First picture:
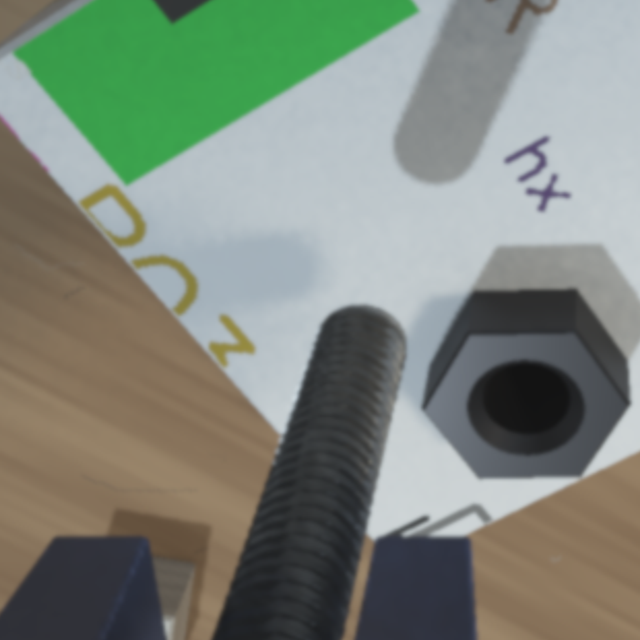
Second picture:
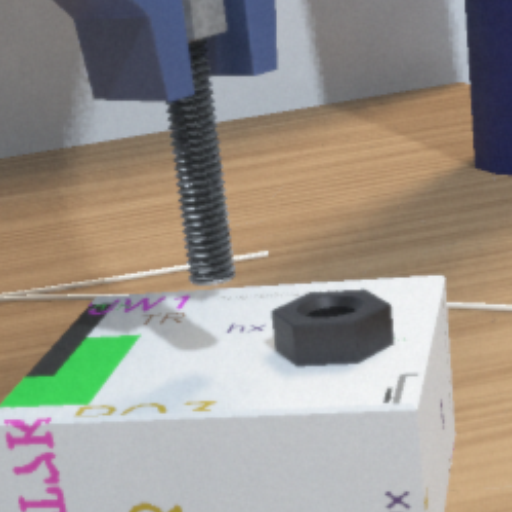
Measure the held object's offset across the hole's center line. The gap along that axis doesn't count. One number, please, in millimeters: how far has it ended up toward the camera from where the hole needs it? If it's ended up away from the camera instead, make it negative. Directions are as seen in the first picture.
+13.1 mm
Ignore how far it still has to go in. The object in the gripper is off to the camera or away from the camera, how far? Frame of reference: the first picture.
To the camera, 13.1 mm.
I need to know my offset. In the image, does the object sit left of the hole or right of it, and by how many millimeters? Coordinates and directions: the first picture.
Left of it, 19.4 mm
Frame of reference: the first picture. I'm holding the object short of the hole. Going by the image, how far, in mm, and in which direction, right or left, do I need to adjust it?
19.4 mm, right
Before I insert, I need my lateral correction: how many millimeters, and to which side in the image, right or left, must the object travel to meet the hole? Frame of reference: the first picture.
19.4 mm, right
